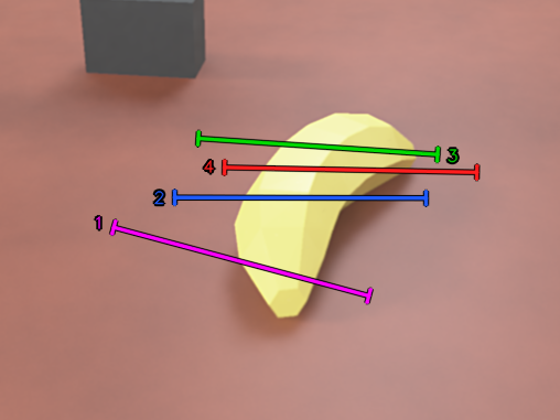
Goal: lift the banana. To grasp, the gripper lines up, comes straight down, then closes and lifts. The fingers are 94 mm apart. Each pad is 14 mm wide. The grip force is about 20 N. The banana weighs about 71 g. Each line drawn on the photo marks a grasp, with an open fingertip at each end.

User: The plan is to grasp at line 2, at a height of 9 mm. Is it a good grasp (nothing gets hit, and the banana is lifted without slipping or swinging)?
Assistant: Yes.
